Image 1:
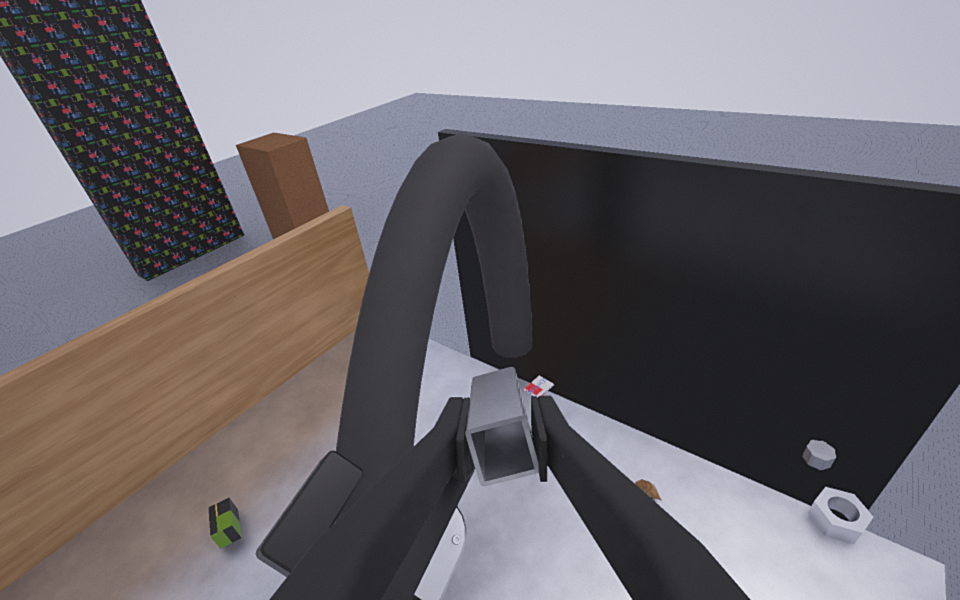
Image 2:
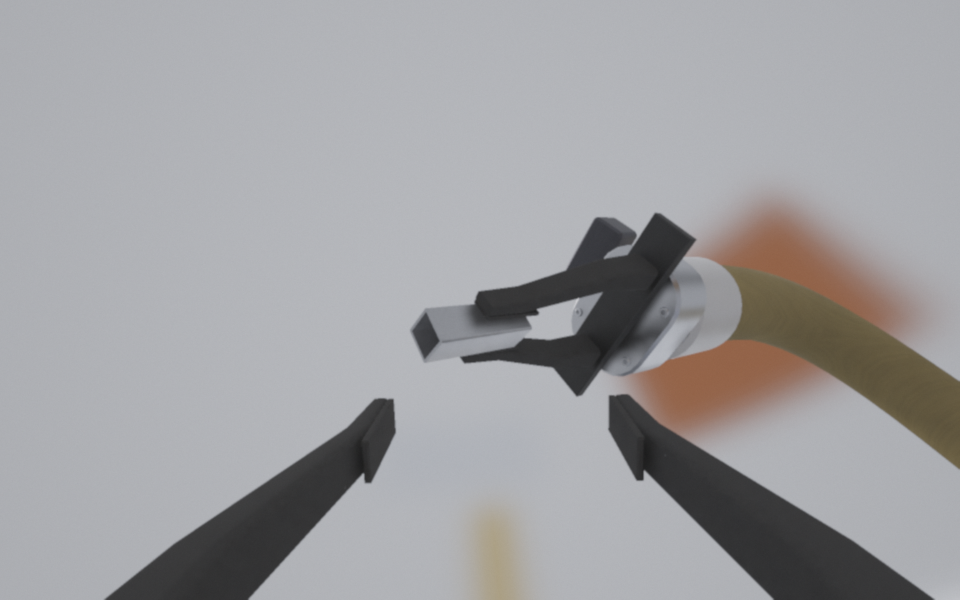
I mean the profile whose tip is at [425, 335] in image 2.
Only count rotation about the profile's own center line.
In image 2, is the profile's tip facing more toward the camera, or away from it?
Toward

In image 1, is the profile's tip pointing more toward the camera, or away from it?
Away

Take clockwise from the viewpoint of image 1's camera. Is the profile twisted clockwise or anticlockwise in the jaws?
Anticlockwise
